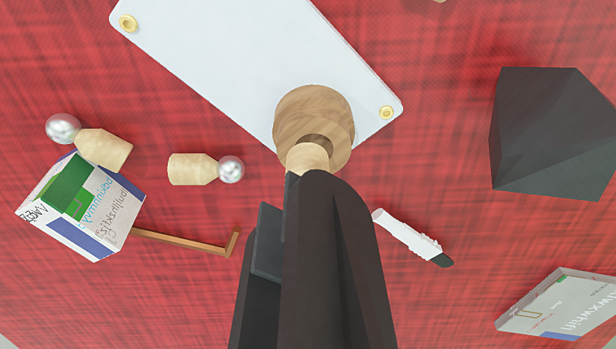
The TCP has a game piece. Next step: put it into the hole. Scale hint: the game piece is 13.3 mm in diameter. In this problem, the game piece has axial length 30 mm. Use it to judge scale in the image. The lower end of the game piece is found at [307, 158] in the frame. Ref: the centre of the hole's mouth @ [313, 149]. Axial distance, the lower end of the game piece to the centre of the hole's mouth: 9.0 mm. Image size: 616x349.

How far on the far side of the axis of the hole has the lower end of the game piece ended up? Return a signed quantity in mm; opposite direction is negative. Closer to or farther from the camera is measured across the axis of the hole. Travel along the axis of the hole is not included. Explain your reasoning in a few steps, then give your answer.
Leading end at [307, 158], hole at [313, 149]
Gap along the axis ≈ 9.0 mm
Pushed straight in, it lands at [307, 141]
Its miss has a component of 8.1 px closer to the camera
Scale that way ≈ 2.4 px/mm
Offset = 8.1 / 2.4 = 3.4 mm
=> -3.4
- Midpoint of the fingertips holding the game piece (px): [308, 204]
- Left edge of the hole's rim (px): [294, 150]
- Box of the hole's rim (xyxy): [294, 133, 333, 165]
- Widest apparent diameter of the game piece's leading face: 39 px
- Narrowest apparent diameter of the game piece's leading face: 30 px
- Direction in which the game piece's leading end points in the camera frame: [0.00, -0.65, 0.76]
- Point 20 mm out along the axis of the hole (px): [314, 190]
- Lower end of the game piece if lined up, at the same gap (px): [314, 166]
